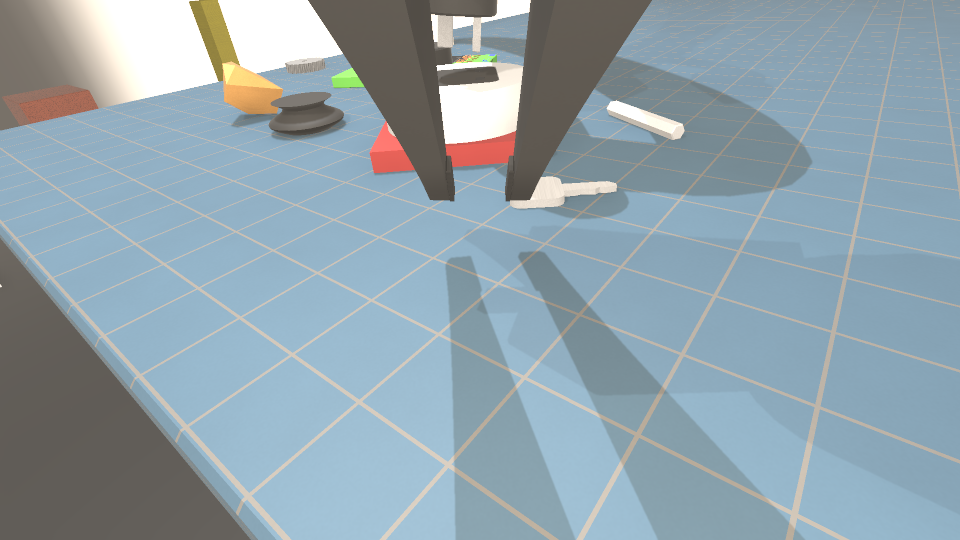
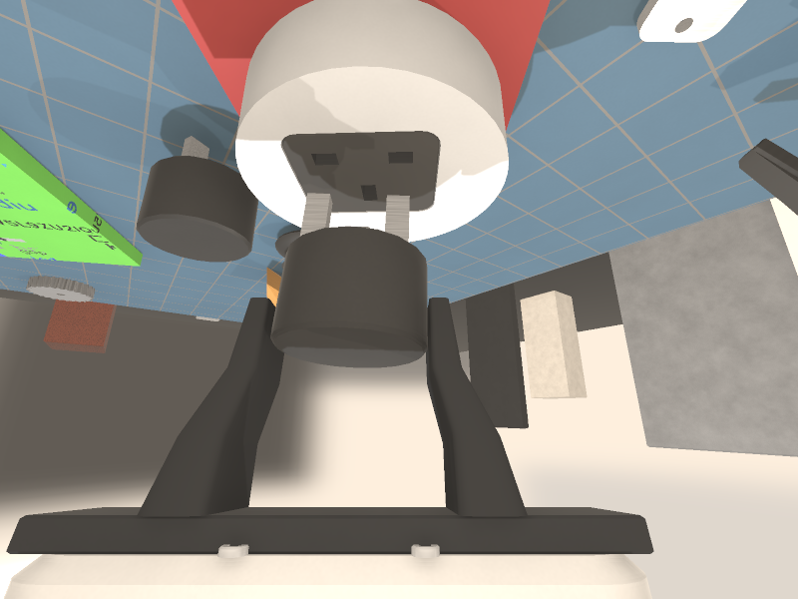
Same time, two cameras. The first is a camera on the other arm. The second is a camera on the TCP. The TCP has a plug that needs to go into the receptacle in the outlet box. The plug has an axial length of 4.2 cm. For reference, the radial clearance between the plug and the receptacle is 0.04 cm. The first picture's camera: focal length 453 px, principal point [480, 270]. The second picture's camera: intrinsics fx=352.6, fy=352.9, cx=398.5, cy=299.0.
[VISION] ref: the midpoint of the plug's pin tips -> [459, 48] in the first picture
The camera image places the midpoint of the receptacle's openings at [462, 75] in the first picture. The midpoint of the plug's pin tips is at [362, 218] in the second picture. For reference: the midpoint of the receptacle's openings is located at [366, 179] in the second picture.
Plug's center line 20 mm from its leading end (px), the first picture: [459, 5]
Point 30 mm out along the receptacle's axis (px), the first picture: [457, 14]
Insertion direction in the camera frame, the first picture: [0.07, 0.83, 0.56]
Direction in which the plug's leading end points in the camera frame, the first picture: [-0.04, 0.84, 0.53]
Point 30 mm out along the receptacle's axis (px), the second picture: [364, 266]
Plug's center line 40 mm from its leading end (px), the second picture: [351, 344]
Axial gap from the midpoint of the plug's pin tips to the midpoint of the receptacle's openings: 13.9 mm
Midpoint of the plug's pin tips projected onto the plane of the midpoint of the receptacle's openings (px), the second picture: [363, 180]
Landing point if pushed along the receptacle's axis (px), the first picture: [461, 75]
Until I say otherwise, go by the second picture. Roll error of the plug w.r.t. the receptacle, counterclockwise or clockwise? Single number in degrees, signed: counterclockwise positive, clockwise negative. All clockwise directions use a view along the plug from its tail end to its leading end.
-1.9
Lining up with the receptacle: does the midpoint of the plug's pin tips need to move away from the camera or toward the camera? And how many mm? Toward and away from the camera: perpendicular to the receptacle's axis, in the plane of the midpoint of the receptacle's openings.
Toward, 0.7 mm
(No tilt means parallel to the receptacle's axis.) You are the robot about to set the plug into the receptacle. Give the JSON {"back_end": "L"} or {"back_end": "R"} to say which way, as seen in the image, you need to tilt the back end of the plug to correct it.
{"back_end": "R"}
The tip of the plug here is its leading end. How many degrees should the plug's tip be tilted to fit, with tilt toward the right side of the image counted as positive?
-2.5°
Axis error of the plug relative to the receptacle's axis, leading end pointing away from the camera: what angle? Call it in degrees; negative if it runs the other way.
6.4
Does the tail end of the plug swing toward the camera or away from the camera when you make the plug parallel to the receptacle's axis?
Away
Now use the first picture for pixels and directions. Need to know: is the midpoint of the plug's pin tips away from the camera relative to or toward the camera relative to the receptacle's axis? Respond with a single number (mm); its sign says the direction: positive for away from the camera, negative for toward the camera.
1.0
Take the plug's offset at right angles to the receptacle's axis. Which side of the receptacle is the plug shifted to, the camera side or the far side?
The far side, 1.0 mm.
